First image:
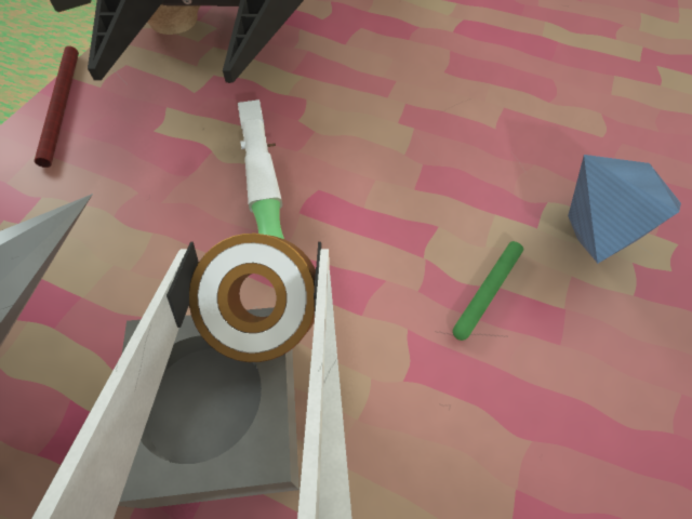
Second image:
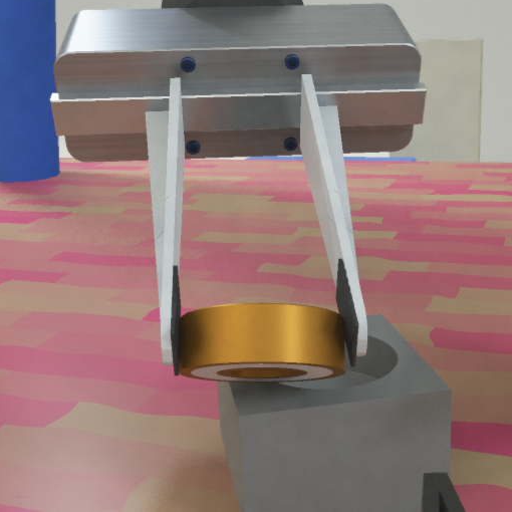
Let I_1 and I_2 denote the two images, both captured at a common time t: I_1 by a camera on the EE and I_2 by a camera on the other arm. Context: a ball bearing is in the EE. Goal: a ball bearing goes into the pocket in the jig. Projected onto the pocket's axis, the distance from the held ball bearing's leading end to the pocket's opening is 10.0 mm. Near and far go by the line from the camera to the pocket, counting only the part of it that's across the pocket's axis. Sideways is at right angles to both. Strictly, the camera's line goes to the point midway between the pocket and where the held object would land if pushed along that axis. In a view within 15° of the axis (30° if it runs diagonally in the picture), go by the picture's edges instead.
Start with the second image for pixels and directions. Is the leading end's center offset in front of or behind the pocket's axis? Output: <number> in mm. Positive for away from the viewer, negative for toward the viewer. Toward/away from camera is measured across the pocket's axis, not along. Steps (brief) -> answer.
The second image: leading end at (262,373), pocket at (325,357)
The first image: leading end at (261,294), pocket at (197,395)
Let g be the gap along the axis, d the offset away from the second image's camera, and s the offset to the right in the second image
s ≈ -15.5 mm
In the second image it looks -3.3 mm out along the axis: 0.92 g + 0.4 d + 0.02 s = -3.3
In the first image it looks -33.9 mm across the axis (down is positive): 0.83 d + 0.56 s = -33.9
Solving: g = 10.0 mm, d = -30.4 mm
Answer: -30.4
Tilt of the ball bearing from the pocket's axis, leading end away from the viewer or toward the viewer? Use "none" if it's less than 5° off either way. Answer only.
toward
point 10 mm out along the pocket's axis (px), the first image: (188,386)
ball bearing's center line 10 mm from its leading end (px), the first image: (253,297)
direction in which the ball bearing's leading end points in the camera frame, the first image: [0.05, -0.02, 1.00]
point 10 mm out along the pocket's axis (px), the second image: (324,321)
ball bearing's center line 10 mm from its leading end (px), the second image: (262,329)
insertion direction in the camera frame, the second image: [0.04, 0.96, 0.26]
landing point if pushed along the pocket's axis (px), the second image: (264,413)
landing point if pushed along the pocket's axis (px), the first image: (266,307)
